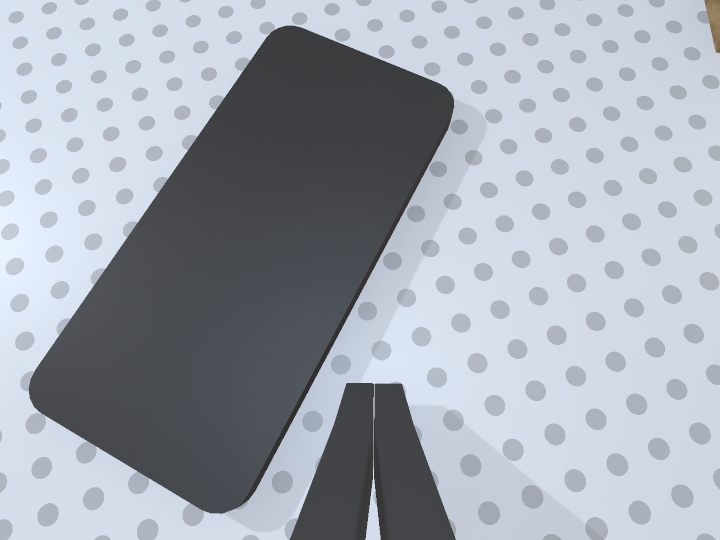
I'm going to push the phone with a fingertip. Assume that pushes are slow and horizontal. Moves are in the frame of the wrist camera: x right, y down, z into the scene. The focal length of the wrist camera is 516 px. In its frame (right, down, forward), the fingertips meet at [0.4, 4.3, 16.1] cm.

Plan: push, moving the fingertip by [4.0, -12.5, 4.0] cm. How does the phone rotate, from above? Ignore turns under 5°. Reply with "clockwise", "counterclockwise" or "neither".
neither
